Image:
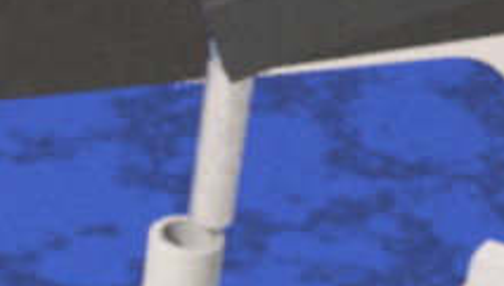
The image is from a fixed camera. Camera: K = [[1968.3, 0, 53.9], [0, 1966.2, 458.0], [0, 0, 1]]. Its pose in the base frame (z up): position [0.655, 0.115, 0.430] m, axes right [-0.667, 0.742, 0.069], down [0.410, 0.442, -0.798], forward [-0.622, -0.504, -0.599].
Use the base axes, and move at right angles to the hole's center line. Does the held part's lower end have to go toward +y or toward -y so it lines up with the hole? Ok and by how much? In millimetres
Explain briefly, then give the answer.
Move to the right ≈ -4.2 mm, along [-0.57, 0.82, 0.00]
Move away from the viewer ≈ -1.1 mm, along [-0.82, -0.57, 0.00]
y: -4.2 × 0.82 + -1.1 × -0.57 = -2.8 mm
Answer: -y, 2.8 mm
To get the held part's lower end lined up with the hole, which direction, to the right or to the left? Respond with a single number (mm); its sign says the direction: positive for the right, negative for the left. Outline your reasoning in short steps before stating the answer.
Bottom at (209,220), hole at (187,233)
Gap along the axis ≈ 3.0 mm
Pushed straight in, it lands at (208,233)
Its miss has a component of 20.6 px to the right
Scale that way ≈ 4.96 px/mm
Offset = 20.6 / 4.96 = 4.2 mm
Answer: -4.2
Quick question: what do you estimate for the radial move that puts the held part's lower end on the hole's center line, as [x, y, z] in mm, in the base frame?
[3.3, -2.8, 0.0]
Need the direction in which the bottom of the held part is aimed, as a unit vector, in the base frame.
[0.00, -0.01, -1.00]
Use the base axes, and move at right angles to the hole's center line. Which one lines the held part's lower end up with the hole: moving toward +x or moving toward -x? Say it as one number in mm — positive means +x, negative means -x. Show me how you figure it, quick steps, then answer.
Move to the right ≈ -4.2 mm, along [-0.57, 0.82, 0.00]
Move away from the viewer ≈ -1.1 mm, along [-0.82, -0.57, 0.00]
x: -4.2 × -0.57 + -1.1 × -0.82 = 3.3 mm
Answer: 3.3
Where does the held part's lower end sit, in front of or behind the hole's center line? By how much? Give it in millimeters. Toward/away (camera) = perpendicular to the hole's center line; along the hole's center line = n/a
Behind, 1.1 mm
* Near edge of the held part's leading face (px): (208,229)
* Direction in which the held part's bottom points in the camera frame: [-0.07, 0.79, 0.60]
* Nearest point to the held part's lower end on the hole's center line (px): (189,220)
